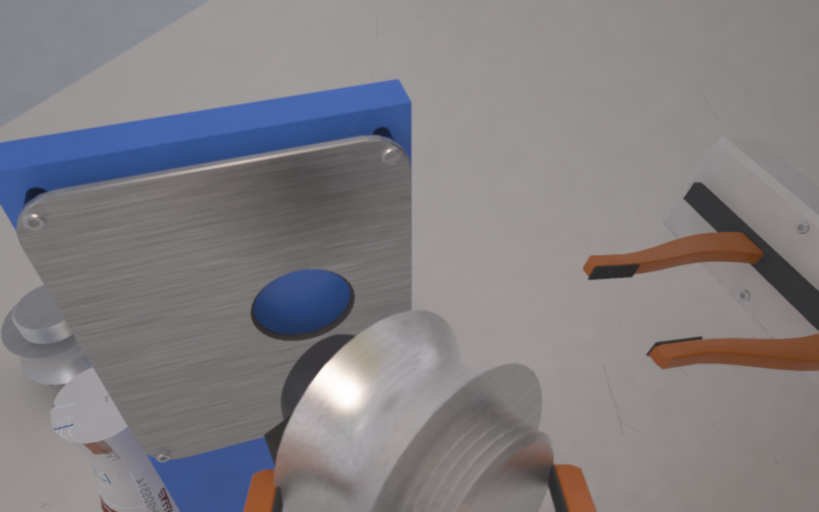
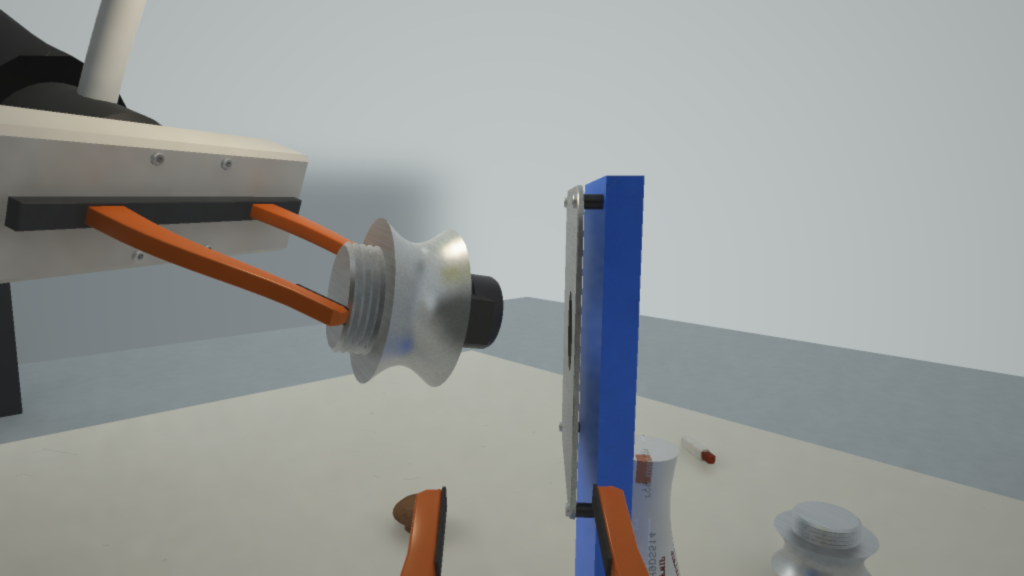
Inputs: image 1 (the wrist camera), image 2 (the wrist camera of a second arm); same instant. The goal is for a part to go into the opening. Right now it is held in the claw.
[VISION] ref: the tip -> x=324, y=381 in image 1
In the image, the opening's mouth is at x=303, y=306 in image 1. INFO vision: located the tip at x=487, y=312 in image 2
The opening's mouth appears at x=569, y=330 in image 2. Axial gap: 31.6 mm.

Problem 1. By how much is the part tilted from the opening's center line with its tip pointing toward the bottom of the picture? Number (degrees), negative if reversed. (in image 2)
4
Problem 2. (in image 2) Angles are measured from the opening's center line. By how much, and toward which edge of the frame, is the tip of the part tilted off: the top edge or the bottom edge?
4° toward the bottom edge
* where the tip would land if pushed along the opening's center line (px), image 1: x=301, y=292
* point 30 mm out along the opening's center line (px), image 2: x=491, y=329
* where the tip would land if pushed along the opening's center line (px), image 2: x=570, y=314
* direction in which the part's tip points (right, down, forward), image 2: [0.88, 0.12, 0.45]
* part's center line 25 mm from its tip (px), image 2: x=425, y=306
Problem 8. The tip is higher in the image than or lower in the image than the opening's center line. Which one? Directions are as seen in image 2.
higher
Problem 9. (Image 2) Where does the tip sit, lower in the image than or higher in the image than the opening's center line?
higher
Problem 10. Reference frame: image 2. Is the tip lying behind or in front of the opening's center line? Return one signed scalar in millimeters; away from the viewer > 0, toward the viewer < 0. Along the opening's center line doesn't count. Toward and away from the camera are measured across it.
-1
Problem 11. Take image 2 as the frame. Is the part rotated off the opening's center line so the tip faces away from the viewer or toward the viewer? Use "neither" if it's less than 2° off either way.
away
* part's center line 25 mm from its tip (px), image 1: x=392, y=434
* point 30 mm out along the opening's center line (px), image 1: x=324, y=390
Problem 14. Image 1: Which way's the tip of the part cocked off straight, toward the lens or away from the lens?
Away
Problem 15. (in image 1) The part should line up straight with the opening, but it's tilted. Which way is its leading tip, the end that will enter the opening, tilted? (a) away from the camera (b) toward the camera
a
